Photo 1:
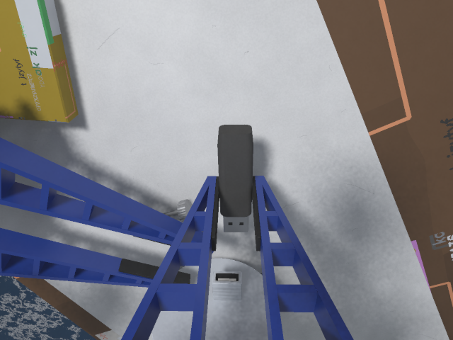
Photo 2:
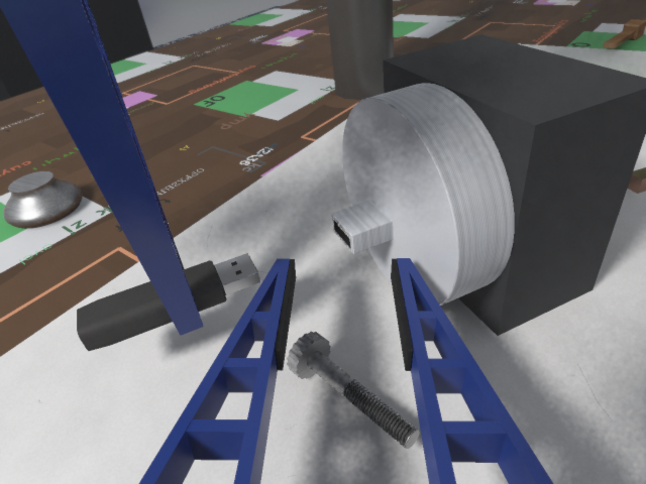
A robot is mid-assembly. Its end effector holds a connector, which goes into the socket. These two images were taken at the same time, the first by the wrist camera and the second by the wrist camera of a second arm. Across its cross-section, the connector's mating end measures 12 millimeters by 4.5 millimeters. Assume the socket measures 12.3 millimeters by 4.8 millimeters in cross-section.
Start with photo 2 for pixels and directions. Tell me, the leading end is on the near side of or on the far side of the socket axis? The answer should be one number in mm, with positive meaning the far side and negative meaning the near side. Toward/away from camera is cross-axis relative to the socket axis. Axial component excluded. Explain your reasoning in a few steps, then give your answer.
Photo 2: leading end at [254, 267], socket at [341, 233]
Photo 1: leading end at [235, 229], socket at [227, 277]
Let g be the gap along the axis, d the offset away from photo 2's camera, and s the offset downward in photo 2
s ≈ 0.6 mm
In photo 2 it looks 30.9 mm out along the axis: 0.95 g + 0.31 d = 30.9
In photo 1 it looks 5.1 mm across the axis (right is positive): 0.82 d - 0.57 s = 5.1
Solving: g = 30.4 mm, d = 6.6 mm
So: 6.6

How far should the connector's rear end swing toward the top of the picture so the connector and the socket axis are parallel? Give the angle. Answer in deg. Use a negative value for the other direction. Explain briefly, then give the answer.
Leading end at [254, 267]
50 mm back along its center line: [97, 324]
If it were straight, that would be at [97, 324]
The difference has a component of 0.0 px toward the top of the picture
At about 3.33 px/mm, that's 0.0 / 3.33 = 0.0 mm
Its rear end leans asin(0.0 / 50) = 0° that way
So: 0
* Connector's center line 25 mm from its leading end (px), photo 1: [235, 188]
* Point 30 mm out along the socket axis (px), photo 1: [225, 236]
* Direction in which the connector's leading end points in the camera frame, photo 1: [0.02, 0.85, 0.53]
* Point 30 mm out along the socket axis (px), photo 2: [257, 264]
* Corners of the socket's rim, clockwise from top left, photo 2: [333, 218], [349, 237], [350, 248], [334, 230]
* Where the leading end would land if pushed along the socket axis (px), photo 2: [337, 237]
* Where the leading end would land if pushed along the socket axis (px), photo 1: [236, 270]

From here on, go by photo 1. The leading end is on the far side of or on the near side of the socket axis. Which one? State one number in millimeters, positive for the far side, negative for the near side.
4.3
